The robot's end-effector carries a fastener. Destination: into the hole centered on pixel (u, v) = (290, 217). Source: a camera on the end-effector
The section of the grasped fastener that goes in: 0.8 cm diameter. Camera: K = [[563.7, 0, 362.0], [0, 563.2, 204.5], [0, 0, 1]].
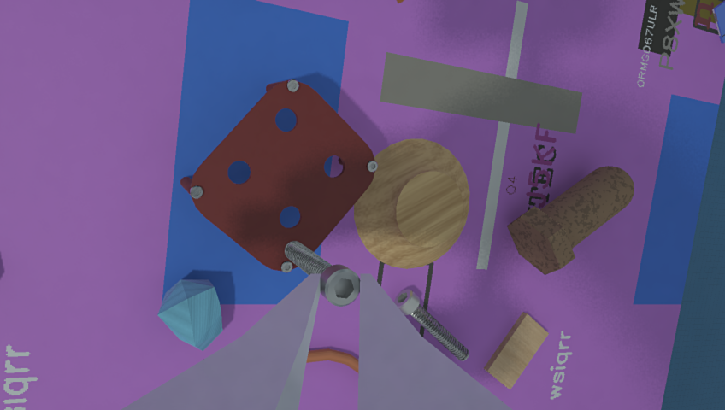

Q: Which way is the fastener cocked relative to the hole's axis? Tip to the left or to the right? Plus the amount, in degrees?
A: 0°

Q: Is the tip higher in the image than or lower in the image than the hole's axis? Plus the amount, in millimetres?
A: Lower, 12.0 mm

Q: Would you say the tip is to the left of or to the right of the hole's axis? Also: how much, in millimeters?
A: Left, 1.5 mm

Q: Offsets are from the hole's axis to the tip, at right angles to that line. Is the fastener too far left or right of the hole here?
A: left

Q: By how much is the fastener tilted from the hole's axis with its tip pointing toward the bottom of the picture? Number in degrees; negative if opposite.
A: 0

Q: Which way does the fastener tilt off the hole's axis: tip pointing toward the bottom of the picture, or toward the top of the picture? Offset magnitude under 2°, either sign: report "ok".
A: ok
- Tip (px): (293, 250)
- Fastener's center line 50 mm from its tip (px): (337, 283)
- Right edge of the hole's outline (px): (301, 216)
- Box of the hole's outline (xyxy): [279, 206, 301, 228]
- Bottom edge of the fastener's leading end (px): (293, 259)
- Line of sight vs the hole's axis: 19°
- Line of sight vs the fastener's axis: 21°
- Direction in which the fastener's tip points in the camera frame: [-0.40, -0.15, 0.91]
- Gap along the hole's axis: 8.2 mm
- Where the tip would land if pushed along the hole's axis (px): (287, 245)
